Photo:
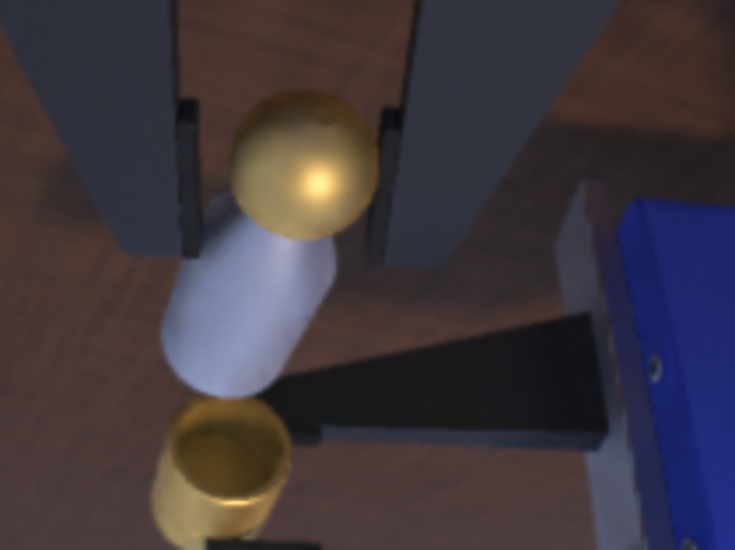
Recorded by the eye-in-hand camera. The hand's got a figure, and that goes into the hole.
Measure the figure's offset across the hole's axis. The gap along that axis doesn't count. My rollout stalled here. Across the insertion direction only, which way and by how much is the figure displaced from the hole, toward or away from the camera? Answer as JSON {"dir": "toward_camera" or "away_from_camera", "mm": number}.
{"dir": "toward_camera", "mm": 2.3}
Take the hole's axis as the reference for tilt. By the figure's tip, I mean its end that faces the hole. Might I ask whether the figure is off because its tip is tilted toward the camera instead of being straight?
No
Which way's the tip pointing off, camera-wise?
Away from the camera.
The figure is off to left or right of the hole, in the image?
Left
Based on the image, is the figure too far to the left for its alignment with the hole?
Yes
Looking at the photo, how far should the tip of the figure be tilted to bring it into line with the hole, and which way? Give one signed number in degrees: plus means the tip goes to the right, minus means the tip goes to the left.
3°
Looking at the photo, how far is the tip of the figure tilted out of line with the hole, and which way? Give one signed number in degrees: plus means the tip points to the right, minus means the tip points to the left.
-3°
